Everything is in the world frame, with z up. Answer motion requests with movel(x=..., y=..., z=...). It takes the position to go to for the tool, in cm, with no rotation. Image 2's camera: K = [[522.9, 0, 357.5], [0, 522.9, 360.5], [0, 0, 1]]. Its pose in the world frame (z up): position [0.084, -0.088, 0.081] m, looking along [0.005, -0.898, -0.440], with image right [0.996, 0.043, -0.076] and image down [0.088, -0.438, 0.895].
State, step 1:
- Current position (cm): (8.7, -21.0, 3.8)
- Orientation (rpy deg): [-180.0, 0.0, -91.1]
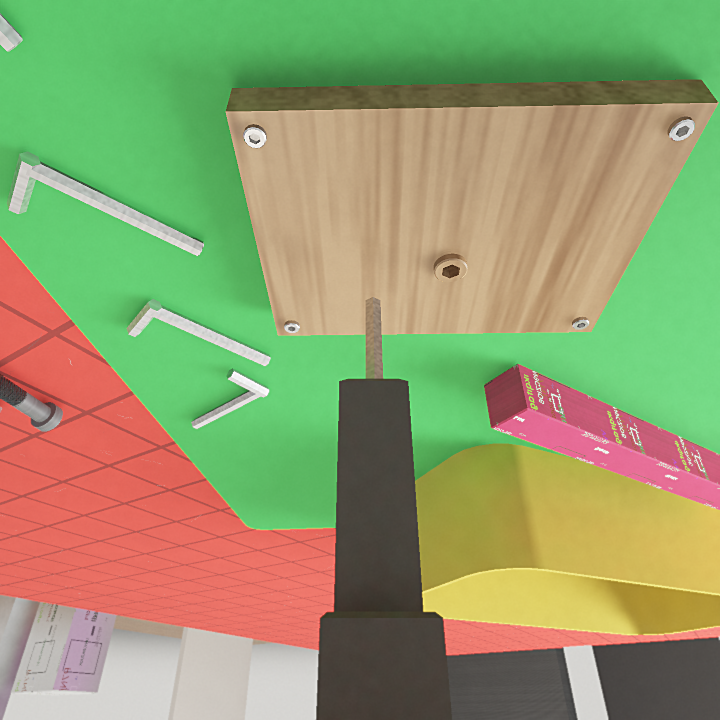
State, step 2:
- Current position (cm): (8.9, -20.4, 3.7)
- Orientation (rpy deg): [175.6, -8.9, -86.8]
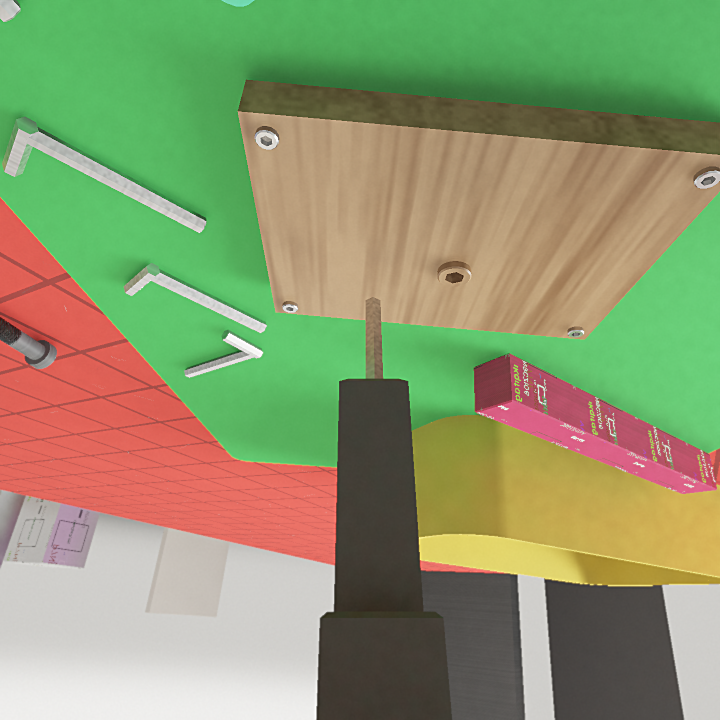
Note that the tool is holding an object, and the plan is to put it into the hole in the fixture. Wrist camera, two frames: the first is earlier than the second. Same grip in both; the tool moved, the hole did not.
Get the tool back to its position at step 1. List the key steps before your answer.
Now at (8.9, -20.4, 3.7)
Move by (-0.2, -0.6, 0.1)
x: 8.9 - 0.2 = 8.7
y: -20.4 - 0.6 = -21.0
z: 3.7 + 0.1 = 3.8
So: movel(x=8.7, y=-21.0, z=3.8)

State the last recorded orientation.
[175.6, -8.9, -86.8]
